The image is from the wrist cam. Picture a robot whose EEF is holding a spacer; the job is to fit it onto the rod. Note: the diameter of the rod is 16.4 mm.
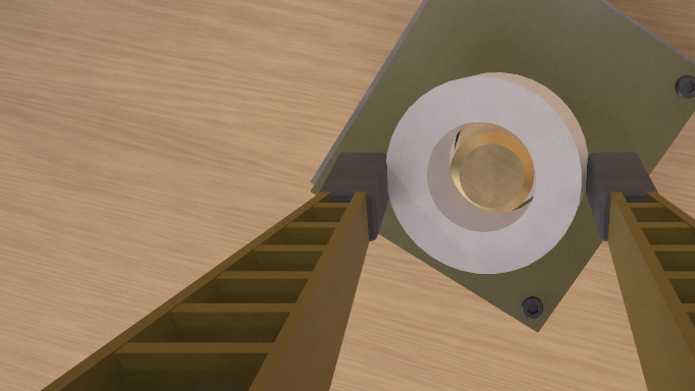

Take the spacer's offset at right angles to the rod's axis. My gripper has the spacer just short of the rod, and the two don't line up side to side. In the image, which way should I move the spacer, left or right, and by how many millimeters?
Left, 1.0 mm
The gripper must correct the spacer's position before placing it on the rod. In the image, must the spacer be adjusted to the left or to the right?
To the left
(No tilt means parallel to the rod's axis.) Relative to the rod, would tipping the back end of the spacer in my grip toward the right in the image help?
Yes
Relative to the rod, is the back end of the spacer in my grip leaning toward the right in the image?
No
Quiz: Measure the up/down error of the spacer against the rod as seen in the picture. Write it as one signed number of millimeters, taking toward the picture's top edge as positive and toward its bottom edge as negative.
+4.4 mm
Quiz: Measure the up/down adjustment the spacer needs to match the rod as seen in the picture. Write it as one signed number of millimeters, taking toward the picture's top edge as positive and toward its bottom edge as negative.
-4.4 mm
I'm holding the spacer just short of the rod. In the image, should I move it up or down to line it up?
down
